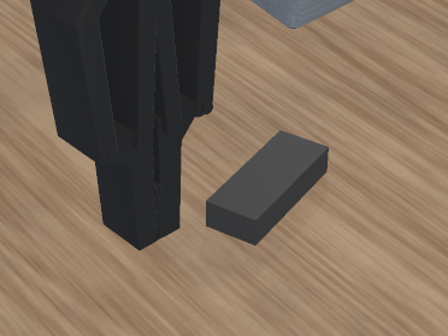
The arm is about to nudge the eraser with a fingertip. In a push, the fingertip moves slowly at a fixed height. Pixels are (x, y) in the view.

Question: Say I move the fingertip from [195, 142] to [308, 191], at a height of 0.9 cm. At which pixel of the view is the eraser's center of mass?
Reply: [268, 185]

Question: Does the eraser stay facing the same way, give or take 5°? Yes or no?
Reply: No
